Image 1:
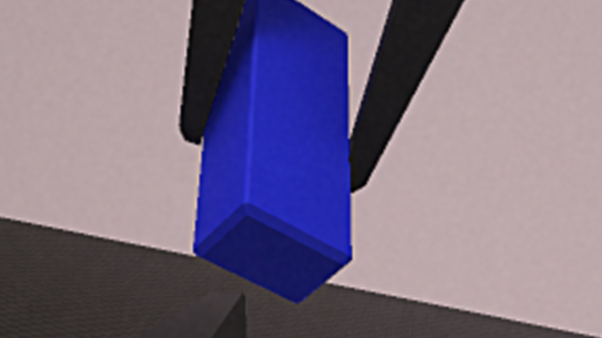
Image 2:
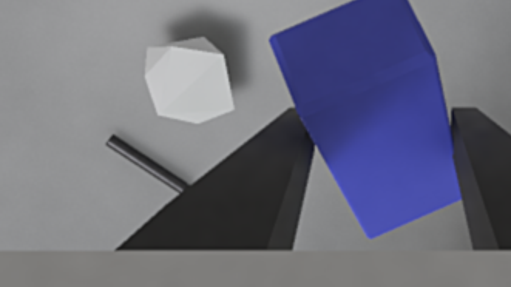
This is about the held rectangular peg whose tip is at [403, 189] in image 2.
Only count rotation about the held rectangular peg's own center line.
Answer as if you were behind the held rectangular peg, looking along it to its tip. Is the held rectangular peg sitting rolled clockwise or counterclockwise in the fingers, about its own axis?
counterclockwise
